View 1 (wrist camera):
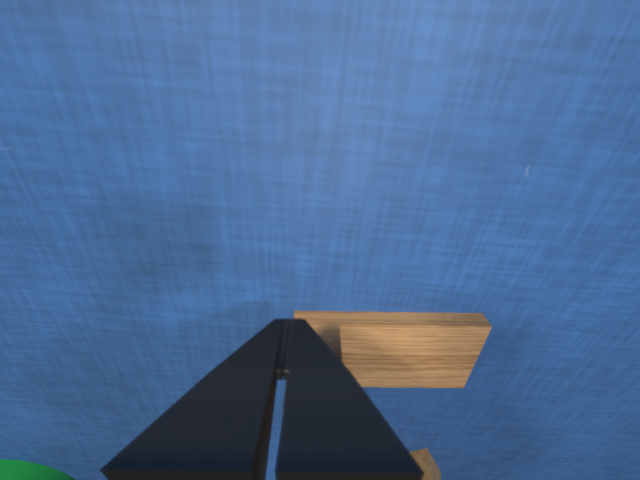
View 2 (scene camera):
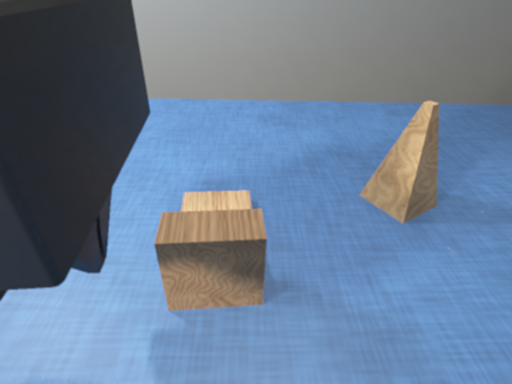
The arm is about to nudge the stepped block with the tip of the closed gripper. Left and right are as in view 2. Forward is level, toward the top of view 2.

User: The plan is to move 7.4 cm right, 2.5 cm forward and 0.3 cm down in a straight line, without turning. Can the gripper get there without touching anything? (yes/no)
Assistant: no
